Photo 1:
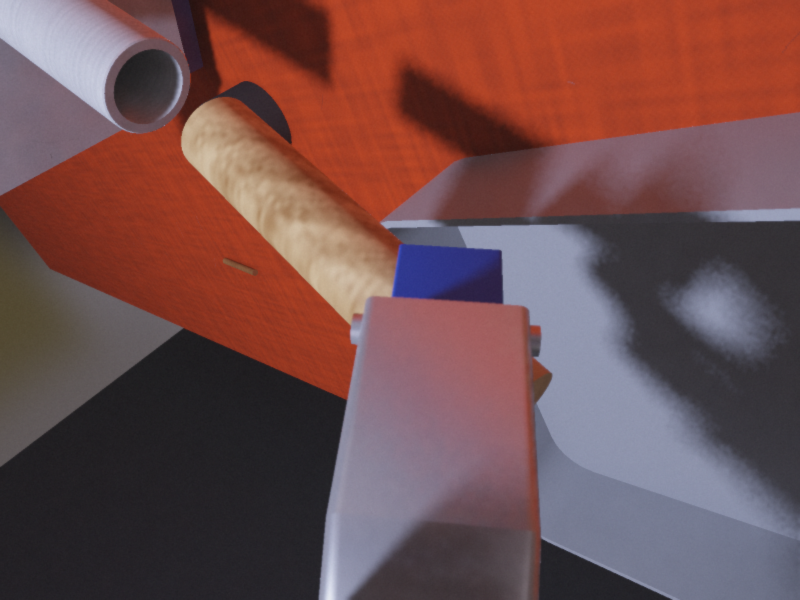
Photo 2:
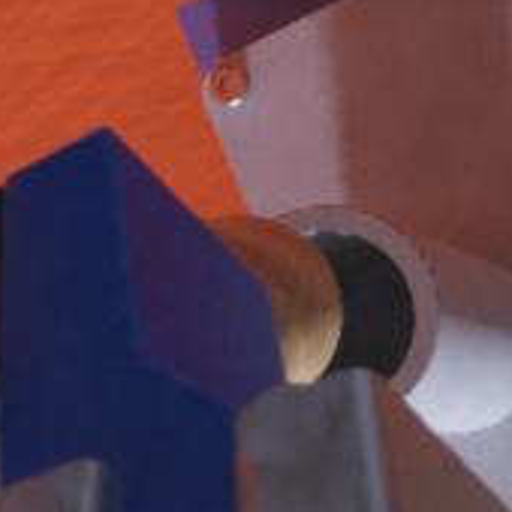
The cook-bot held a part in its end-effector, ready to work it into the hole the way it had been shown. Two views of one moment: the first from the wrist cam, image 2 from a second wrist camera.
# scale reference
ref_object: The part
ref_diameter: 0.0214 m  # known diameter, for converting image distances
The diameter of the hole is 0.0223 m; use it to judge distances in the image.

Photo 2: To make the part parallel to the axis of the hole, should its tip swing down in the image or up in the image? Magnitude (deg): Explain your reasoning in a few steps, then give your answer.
Tip at (243, 311)
10 mm back along its center line: (218, 318)
If it were straight, that would be at (215, 306)
The difference has a component of 12.8 px down in the image
At about 9.41 px/mm, that's 12.8 / 9.41 = 1.4 mm
Its tail end leans asin(1.4 / 10) = 8° that way, so its tip points up in the image
So: 8 degrees down
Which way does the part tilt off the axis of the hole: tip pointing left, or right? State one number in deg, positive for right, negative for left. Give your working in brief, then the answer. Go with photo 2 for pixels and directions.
Tip at (243, 311)
10 mm back along its center line: (218, 318)
If it were straight, that would be at (215, 306)
The difference has a component of 3.4 px right
At about 9.22 px/mm, that's 3.4 / 9.22 = 0.4 mm
Its tail end leans asin(0.4 / 10) = 2° that way, so its tip points left
So: -2
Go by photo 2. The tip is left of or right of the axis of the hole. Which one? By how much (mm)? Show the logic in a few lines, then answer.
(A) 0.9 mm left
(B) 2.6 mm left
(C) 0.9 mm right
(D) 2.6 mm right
Tip at (243, 311), hole at (323, 318)
Gap along the axis ≈ 30.5 mm
Pushed straight in, it lands at (315, 324)
Its miss has a component of 7.3 px left
Scale that way ≈ 8.07 px/mm
Offset = 7.3 / 8.07 = 0.9 mm
So: A
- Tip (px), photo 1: (218, 134)
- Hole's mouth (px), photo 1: (149, 87)
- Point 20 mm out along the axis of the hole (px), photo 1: (194, 119)
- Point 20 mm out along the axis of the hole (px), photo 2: (277, 309)
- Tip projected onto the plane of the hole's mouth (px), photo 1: (147, 85)
